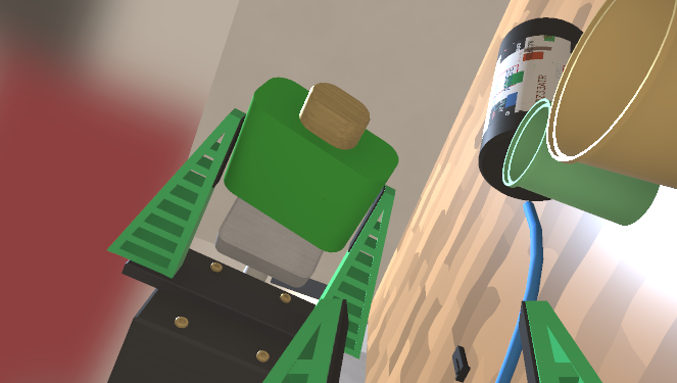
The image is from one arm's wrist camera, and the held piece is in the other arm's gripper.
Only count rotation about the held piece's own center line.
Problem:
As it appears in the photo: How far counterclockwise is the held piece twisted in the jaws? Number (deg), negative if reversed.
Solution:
-9.7

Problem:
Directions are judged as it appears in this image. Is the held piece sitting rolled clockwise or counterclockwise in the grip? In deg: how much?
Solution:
9.7 degrees clockwise

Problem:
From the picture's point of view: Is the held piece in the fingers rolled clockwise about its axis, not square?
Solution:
yes

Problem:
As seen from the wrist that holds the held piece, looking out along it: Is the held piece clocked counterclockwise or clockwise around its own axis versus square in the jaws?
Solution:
counterclockwise
